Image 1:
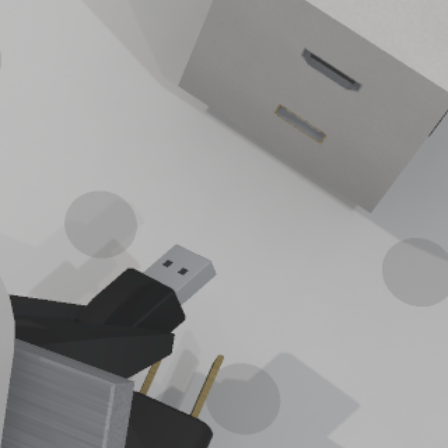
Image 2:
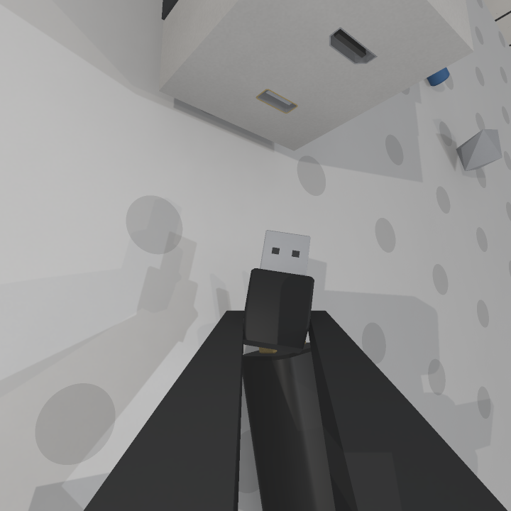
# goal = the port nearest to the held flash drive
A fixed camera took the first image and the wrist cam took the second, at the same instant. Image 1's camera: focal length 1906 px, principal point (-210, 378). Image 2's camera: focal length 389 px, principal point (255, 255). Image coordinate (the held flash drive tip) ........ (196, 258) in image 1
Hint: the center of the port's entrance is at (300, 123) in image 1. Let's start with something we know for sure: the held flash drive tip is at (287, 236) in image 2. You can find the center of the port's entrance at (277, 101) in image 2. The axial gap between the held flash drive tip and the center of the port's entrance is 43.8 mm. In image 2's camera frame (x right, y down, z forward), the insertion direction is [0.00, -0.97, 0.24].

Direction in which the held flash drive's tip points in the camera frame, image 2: [0.16, -0.92, 0.36]
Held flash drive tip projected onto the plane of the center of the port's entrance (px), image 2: (284, 95)
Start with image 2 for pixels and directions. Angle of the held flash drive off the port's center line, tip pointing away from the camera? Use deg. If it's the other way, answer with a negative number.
7.8
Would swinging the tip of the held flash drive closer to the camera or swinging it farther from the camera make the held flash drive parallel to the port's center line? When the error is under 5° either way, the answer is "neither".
Closer
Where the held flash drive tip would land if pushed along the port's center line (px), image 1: (303, 116)
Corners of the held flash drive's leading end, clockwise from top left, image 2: (266, 229), (310, 235), (308, 242), (265, 236)
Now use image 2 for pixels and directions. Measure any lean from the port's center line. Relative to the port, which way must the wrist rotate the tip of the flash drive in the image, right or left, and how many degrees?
Left, 8.4 degrees
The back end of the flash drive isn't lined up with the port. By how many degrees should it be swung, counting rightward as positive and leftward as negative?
+8.4°
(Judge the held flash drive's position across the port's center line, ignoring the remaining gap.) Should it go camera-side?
No.
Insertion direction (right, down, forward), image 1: [0.61, -0.76, 0.22]
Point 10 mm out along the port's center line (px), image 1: (276, 155)
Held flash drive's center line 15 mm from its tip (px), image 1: (148, 300)
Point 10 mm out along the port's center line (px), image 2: (277, 130)
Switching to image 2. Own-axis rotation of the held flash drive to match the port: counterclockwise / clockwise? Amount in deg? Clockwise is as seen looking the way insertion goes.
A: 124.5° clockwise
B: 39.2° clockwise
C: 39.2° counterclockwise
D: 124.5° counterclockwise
B
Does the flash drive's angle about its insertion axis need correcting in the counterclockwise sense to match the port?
No.
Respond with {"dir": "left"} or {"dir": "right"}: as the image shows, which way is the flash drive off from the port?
{"dir": "right"}
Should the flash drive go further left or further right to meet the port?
left
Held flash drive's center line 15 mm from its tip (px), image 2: (280, 288)
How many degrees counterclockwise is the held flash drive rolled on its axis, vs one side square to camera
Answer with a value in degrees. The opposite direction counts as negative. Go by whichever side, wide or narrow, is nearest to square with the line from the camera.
-1.7
